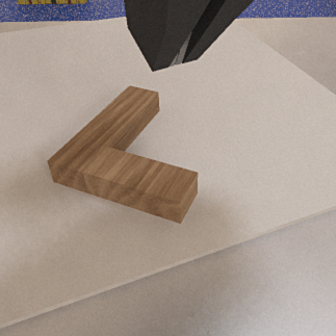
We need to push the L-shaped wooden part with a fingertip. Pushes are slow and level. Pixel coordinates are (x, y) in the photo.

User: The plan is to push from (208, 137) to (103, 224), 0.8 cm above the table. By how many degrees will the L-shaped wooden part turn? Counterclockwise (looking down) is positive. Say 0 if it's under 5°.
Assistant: -53
